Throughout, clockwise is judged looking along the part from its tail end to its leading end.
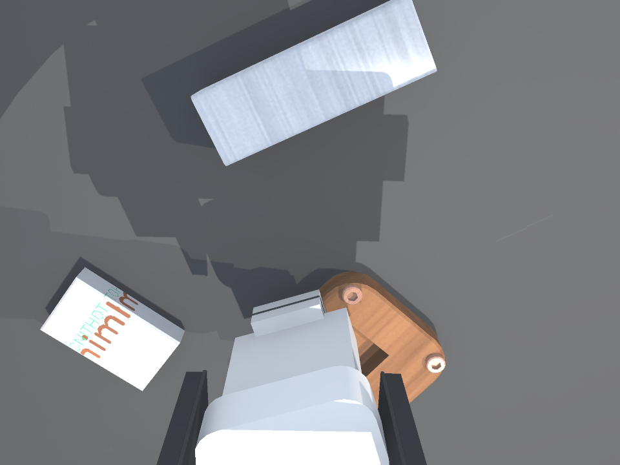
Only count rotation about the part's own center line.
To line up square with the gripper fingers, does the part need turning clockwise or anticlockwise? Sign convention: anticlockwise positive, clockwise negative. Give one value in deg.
-18
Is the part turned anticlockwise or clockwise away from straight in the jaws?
Anticlockwise
